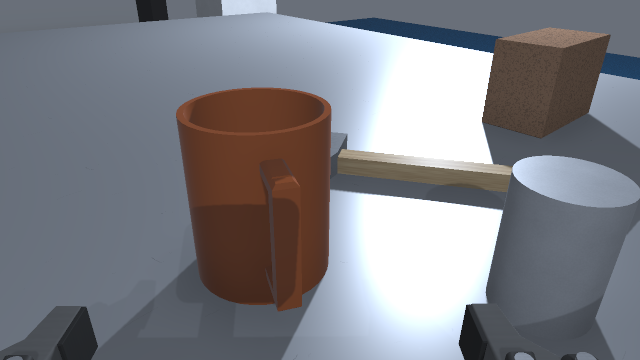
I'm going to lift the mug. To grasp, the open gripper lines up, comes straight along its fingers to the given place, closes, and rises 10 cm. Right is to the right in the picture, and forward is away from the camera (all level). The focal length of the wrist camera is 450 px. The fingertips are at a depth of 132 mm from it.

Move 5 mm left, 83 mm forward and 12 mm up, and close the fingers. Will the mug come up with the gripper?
Yes.
